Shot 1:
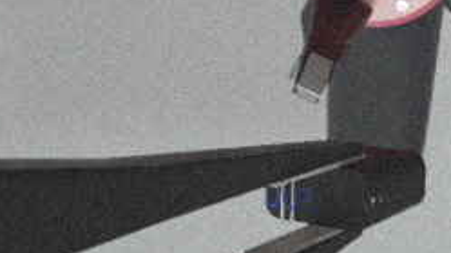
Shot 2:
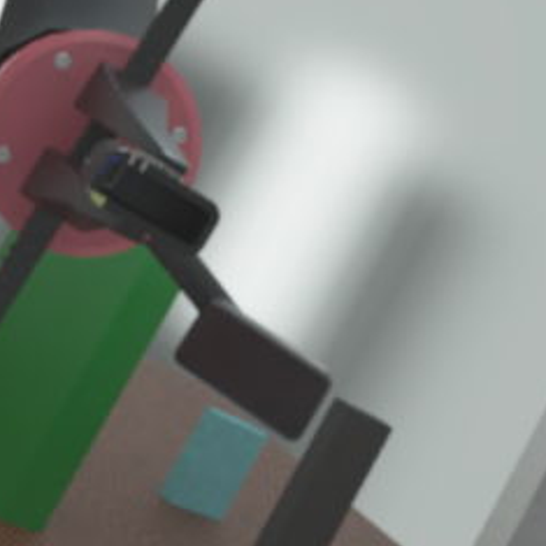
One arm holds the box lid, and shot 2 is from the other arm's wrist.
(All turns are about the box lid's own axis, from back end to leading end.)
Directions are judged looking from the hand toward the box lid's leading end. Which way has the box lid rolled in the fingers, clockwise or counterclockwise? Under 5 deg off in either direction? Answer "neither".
neither
